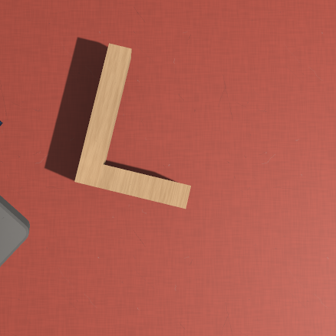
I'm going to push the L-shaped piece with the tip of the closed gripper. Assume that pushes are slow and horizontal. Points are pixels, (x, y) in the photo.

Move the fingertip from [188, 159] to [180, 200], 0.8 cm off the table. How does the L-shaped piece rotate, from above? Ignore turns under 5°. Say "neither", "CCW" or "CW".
CW
